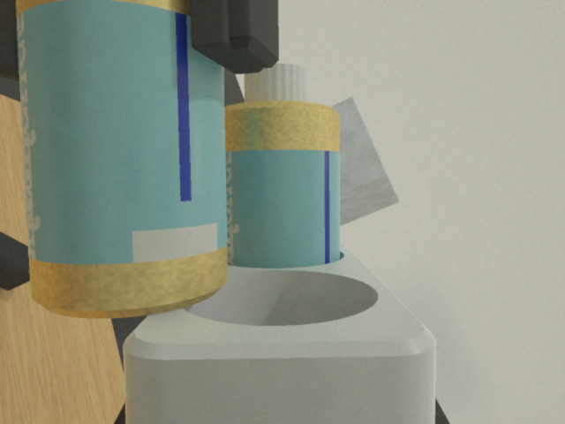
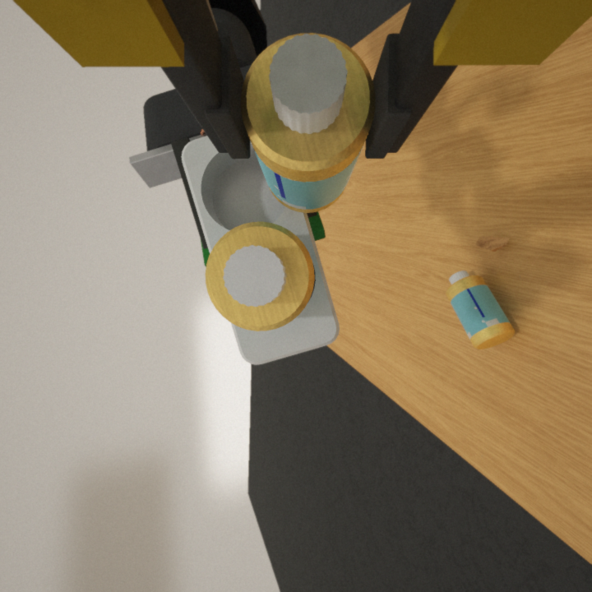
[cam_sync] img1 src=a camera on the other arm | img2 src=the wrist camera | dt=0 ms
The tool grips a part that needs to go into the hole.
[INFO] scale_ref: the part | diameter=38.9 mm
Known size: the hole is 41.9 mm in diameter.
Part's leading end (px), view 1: [136, 291]
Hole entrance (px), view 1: [277, 291]
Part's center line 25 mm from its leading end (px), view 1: [132, 174]
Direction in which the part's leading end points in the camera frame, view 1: [0.01, 1.00, 0.07]
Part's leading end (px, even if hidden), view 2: [307, 171]
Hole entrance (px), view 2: [245, 188]
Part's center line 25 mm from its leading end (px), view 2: [307, 152]
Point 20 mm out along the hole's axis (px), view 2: [236, 175]
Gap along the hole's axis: 0.2 mm
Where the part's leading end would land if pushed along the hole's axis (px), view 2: [307, 171]
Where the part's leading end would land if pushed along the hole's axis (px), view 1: [136, 292]
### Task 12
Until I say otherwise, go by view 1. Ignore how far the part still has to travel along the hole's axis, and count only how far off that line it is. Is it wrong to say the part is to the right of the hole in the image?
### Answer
Yes
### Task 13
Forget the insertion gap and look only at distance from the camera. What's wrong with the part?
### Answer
Too far from the camera.
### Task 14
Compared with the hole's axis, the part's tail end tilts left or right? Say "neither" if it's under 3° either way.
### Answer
neither
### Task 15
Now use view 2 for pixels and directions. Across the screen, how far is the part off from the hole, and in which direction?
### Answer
30.3 mm to the right
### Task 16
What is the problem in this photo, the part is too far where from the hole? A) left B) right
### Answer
B
